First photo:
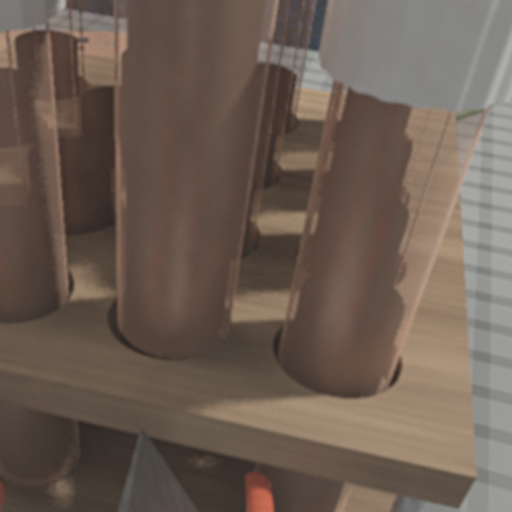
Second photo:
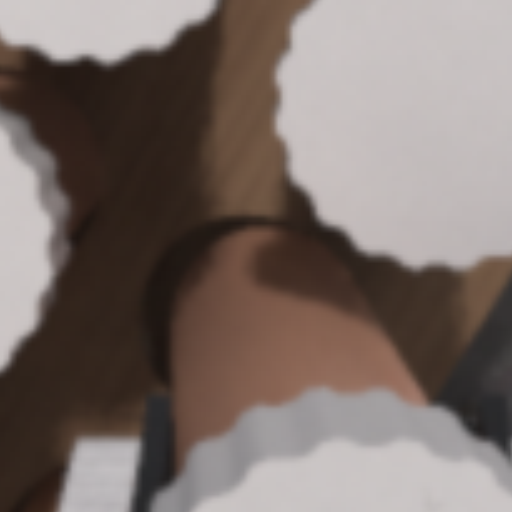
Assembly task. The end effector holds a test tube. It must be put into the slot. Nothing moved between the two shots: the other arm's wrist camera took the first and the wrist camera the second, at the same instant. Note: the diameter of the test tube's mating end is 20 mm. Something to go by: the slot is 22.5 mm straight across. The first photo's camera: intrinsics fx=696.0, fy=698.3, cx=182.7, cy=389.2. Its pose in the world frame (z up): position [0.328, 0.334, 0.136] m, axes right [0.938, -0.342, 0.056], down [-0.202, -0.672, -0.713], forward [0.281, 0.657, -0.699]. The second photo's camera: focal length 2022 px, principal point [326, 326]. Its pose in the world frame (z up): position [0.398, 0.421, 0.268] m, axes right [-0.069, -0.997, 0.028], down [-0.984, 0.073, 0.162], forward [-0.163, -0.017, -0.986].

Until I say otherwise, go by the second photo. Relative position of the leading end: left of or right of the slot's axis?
right

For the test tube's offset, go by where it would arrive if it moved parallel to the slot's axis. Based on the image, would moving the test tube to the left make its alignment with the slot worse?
No

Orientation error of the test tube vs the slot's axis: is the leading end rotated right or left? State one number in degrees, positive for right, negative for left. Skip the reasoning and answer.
-3

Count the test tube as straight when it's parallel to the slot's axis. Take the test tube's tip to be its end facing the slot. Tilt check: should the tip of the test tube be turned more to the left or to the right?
right

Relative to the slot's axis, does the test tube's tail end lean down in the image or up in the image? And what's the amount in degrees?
0°

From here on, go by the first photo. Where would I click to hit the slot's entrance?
[169, 318]

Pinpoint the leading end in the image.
[174, 323]

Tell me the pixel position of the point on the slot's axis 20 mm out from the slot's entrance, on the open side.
[175, 219]

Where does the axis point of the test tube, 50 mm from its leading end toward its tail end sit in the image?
[194, 23]

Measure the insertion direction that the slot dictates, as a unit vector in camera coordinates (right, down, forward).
[-0.06, 0.71, 0.70]

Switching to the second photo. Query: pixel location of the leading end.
[266, 320]

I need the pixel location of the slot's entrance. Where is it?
[245, 320]

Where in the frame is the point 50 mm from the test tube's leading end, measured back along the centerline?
[295, 423]

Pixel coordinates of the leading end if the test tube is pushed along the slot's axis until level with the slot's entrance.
[266, 319]

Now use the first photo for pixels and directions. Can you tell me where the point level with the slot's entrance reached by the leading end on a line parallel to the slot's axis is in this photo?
[173, 325]

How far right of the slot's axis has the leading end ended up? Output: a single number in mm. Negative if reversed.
1

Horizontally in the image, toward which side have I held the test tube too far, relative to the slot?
The right.
